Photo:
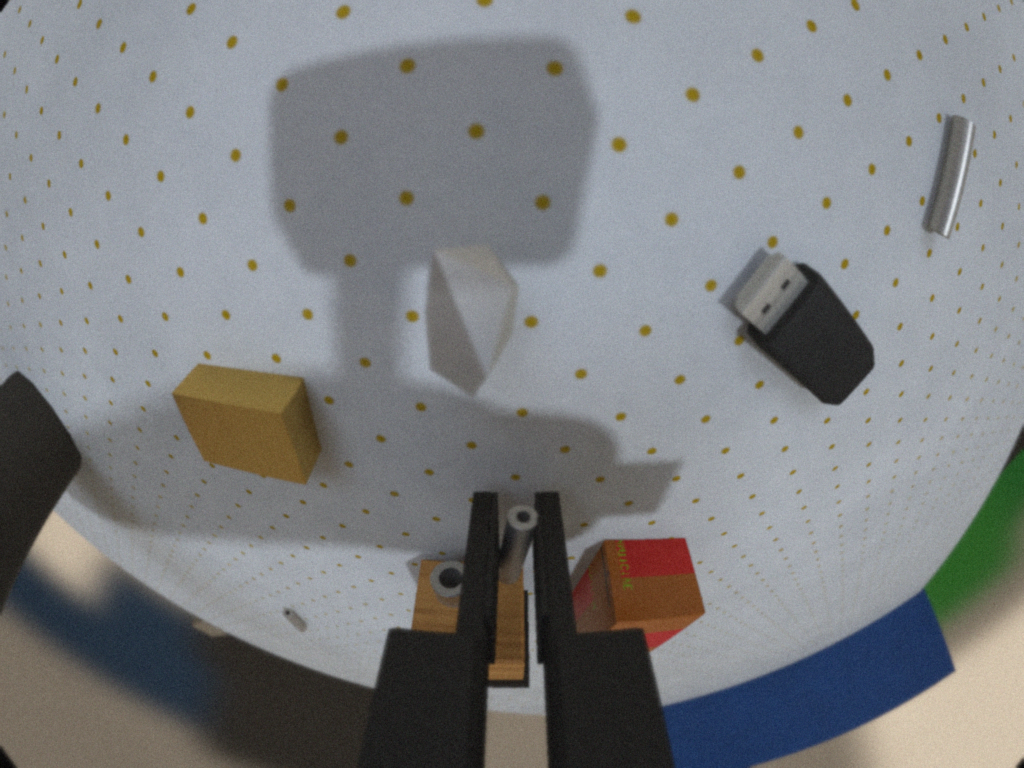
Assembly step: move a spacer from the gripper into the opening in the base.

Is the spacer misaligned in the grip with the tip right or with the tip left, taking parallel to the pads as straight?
Left
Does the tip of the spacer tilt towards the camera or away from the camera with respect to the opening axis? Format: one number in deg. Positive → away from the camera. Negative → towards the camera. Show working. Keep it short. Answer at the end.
Tip at (507,573)
30 mm back along its center line: (522,519)
If it were straight, that would be at (505,518)
The difference has a component of 3.8 px towards the camera
At about 3.64 px/mm, that's 3.8 / 3.64 = 1.0 mm
Its tail end leans asin(1.0 / 30) = 2° that way, so its tip points away from the camera
So: 2
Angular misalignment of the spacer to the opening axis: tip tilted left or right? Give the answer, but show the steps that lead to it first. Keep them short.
Tip at (507,573)
30 mm back along its center line: (522,519)
If it were straight, that would be at (505,518)
The difference has a component of 16.4 px right
At about 4.35 px/mm, that's 16.4 / 4.35 = 3.8 mm
Its tail end leans asin(3.8 / 30) = 7° that way, so its tip points left
So: Left
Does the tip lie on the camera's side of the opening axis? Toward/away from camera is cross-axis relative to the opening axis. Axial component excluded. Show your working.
Tip at (507,573), opening at (450,577)
Gap along the axis ≈ 8.2 mm
Pushed straight in, it lands at (508,584)
Its miss has a component of 15.8 px towards the camera
Scale that way ≈ 2.86 px/mm
Offset = 15.8 / 2.86 = 5.5 mm
So: Yes
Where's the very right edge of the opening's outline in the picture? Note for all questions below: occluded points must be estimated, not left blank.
(462,576)
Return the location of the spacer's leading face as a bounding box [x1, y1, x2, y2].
[495, 562, 519, 584]
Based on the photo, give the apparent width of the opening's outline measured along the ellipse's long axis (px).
24
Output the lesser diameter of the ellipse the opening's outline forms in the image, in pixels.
21
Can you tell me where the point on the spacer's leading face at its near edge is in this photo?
(510,584)
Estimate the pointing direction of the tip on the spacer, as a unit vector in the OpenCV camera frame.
[-0.13, 0.79, 0.60]
